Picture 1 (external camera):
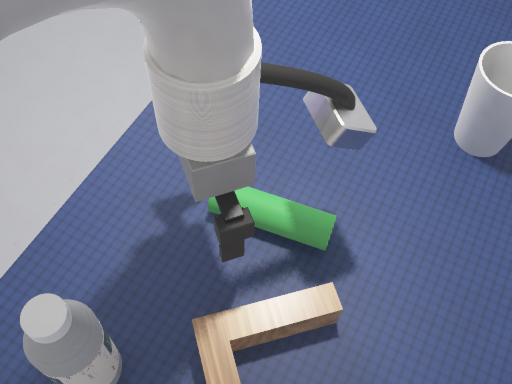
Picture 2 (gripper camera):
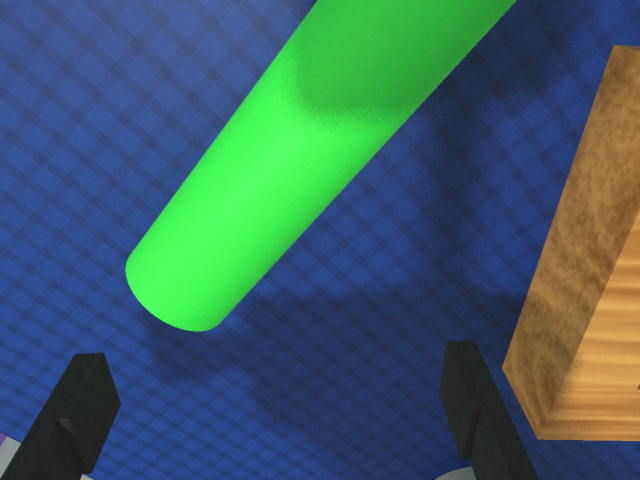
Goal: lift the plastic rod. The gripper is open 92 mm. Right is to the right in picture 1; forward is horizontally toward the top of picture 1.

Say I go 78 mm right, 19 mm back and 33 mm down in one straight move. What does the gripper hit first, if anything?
The plastic rod
